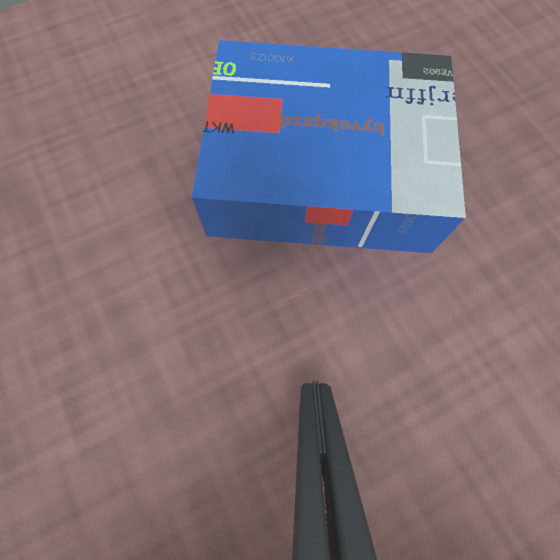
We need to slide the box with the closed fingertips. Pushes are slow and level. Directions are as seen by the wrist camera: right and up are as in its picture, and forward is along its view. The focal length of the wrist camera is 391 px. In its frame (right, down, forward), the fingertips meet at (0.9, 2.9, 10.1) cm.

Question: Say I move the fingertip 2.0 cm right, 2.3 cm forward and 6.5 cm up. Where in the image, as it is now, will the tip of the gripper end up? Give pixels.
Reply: (371, 165)

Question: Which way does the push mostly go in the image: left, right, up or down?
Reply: up

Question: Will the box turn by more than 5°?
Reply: Yes.
